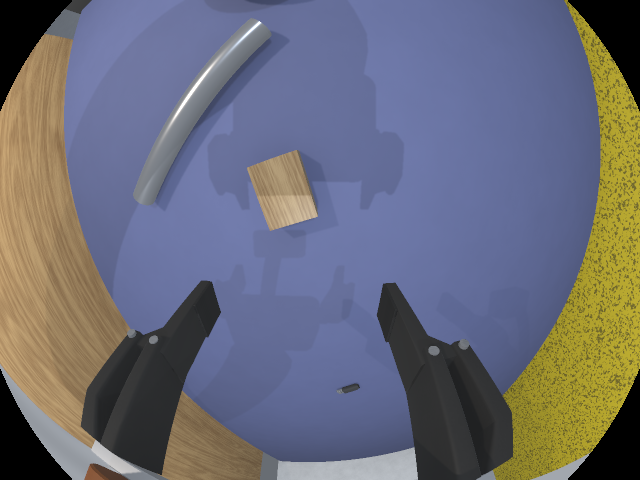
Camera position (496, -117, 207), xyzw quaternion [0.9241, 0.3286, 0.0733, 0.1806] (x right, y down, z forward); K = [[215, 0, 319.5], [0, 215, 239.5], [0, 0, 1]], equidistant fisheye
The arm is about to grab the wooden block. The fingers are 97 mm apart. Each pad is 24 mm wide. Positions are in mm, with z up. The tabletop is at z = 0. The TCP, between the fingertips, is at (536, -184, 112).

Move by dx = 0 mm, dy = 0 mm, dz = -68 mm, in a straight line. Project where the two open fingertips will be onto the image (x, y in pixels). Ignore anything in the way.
(247, 249) and (359, 250)

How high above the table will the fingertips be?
43 mm

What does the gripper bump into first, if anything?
Nothing

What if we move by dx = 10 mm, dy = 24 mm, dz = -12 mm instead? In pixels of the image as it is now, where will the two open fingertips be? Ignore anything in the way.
(254, 270) and (411, 269)

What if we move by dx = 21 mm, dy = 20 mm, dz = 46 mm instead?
(239, 362) and (459, 349)

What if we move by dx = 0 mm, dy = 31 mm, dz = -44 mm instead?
(258, 233) and (393, 233)

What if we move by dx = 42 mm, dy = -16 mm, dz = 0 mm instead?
(261, 343) and (400, 340)

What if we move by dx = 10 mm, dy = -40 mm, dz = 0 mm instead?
(209, 335) and (344, 343)

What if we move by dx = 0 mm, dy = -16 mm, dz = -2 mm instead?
(209, 309) and (359, 314)

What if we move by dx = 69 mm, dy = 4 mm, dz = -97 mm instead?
(311, 273) and (400, 271)

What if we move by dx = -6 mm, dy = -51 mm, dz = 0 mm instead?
(187, 330) and (316, 342)
